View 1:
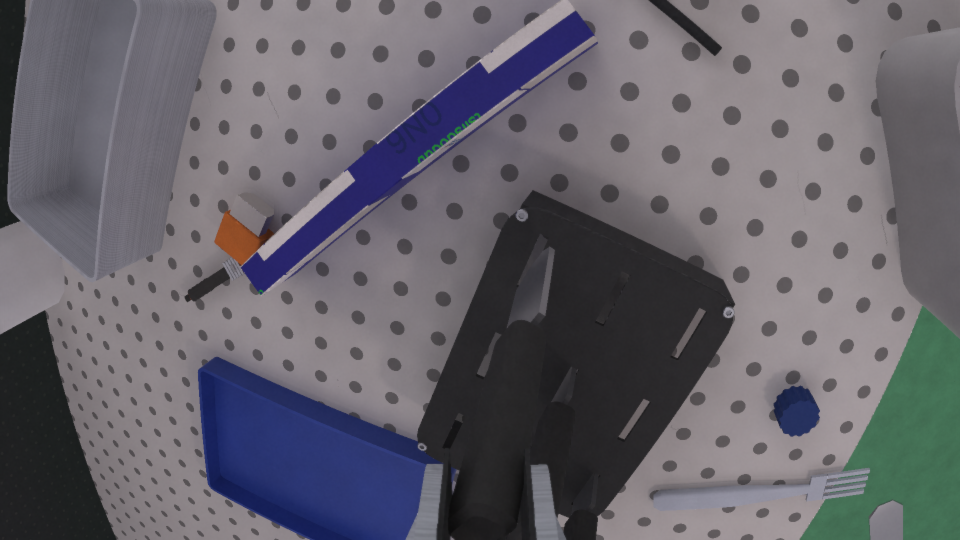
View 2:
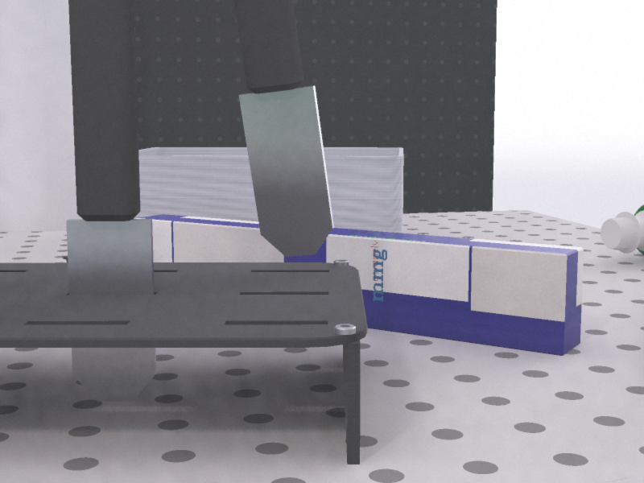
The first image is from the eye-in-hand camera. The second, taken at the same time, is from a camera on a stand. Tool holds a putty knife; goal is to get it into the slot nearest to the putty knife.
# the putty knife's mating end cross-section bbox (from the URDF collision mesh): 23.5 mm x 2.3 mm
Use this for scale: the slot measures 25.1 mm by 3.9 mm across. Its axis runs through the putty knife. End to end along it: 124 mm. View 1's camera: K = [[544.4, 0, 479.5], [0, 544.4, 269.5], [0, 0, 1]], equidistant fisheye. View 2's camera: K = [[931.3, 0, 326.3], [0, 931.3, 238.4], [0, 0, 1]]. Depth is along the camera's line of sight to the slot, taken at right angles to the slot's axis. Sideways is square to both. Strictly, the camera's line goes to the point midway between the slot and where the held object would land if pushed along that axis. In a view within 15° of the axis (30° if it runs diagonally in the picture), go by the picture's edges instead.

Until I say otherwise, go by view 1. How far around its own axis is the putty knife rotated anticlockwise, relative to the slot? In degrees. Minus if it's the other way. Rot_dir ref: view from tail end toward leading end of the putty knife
-11
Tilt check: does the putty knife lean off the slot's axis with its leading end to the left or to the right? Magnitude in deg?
left, 6°
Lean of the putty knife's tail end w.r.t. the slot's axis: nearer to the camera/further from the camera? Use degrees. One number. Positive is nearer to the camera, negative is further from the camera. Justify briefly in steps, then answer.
If it were straight, the putty knife would be seen about 20° from end-on
It's seen about 28° from end-on
Its tail end leans 28 - 20 = 8° further from the camera, so its leading end points nearer to the camera
So: -8
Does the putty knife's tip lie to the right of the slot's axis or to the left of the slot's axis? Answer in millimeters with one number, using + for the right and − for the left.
1.4
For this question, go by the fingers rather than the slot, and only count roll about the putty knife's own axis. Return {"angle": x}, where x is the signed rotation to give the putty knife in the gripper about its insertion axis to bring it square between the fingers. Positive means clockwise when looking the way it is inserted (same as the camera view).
{"angle": -31}
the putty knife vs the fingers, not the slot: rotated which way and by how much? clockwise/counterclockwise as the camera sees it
clockwise, 31°
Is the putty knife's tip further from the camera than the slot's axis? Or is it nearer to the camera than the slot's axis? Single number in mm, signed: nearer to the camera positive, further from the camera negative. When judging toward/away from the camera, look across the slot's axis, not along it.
3.5
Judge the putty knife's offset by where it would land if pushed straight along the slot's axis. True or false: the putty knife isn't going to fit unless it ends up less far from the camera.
False
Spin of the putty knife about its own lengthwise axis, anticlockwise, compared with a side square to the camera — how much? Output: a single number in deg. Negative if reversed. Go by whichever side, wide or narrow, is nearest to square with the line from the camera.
-23
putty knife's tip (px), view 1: (537, 260)
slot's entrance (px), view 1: (532, 262)
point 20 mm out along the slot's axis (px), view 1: (524, 279)
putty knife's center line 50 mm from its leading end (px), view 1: (521, 334)
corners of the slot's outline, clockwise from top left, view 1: (539, 233), (548, 237), (524, 290), (516, 286)
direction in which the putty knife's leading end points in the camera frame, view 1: [0.18, -0.48, 0.86]
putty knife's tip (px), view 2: (300, 255)
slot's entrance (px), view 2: (289, 271)
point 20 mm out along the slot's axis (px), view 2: (289, 208)
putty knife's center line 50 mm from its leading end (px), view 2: (277, 98)
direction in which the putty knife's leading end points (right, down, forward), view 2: [0.13, 0.96, 0.24]
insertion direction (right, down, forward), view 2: [0.00, 0.99, 0.14]
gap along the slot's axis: 5.4 mm
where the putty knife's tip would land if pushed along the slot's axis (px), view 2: (300, 271)
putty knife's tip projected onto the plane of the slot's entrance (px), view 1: (538, 256)
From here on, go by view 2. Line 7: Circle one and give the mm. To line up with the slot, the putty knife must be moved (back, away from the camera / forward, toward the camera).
Back, away from the camera, 1.6 mm
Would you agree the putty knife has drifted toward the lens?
Yes
